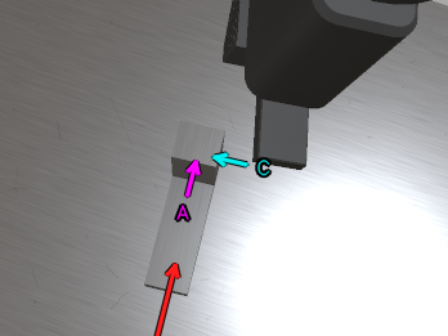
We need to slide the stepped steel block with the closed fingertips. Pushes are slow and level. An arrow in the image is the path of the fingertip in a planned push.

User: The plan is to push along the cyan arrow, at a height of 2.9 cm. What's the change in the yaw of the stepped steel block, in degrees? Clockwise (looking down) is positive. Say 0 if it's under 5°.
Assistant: -12
